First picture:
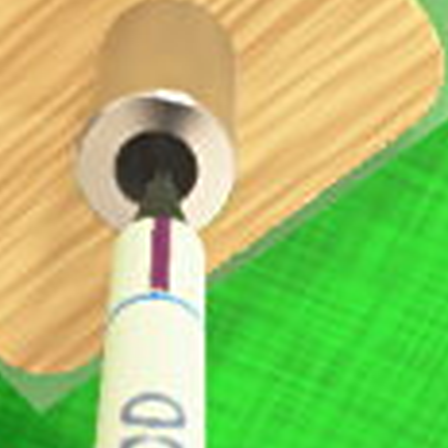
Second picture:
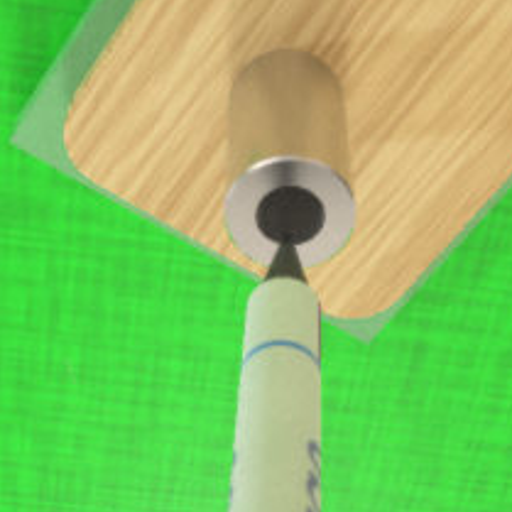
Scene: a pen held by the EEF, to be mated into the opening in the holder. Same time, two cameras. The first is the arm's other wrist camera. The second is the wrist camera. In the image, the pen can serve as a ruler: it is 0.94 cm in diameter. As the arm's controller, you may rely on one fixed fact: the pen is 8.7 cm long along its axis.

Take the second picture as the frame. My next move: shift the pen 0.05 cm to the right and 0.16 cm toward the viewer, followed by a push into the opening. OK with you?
Not yet. Tilt the pen's rear end 2° to the right and 4° away from the viewer, pivoting on its leading end. Then make that move, and guide it straight in.
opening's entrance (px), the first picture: (155, 170)
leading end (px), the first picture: (162, 167)
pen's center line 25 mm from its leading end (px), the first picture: (157, 284)
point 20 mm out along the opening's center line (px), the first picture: (147, 248)
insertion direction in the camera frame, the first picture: [0.01, -0.48, 0.88]
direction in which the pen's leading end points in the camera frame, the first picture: [-0.01, -0.54, 0.84]
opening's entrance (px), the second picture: (290, 216)
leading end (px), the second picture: (287, 235)
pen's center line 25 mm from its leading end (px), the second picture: (283, 332)
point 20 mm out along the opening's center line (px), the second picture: (293, 298)
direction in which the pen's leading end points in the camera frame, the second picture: [-0.01, -0.54, 0.84]
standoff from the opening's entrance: 0.24 cm
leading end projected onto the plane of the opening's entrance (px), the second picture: (287, 226)
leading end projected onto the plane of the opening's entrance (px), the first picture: (163, 158)
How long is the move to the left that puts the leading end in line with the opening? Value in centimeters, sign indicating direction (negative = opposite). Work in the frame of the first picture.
0.07
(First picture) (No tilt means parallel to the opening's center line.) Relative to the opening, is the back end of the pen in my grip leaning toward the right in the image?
Yes
